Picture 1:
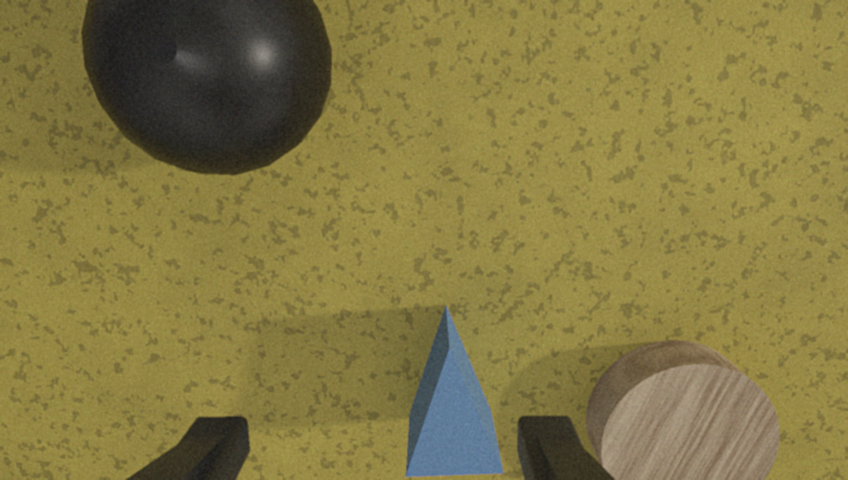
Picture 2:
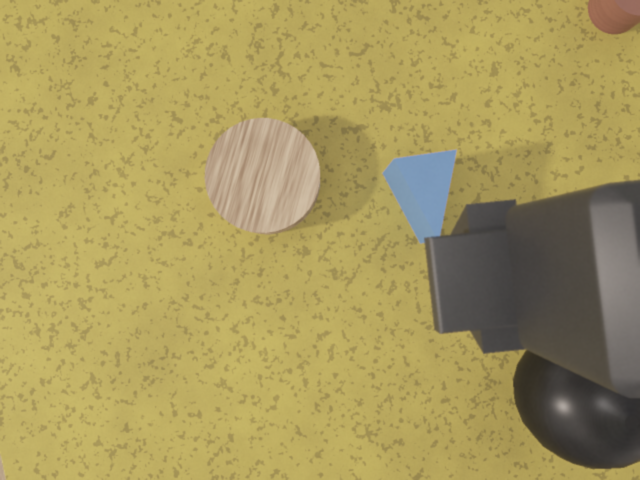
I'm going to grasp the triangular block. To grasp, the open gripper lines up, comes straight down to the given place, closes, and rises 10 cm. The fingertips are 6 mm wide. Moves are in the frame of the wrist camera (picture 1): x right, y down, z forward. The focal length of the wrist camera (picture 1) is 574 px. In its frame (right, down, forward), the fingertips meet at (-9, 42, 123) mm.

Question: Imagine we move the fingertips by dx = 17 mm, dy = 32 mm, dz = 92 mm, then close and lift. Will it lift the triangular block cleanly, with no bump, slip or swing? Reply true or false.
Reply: true

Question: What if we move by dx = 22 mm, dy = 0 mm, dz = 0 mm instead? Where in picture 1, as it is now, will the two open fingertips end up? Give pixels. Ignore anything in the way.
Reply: (351, 434) and (619, 434)

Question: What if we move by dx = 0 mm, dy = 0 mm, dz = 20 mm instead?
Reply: (274, 407) and (503, 406)
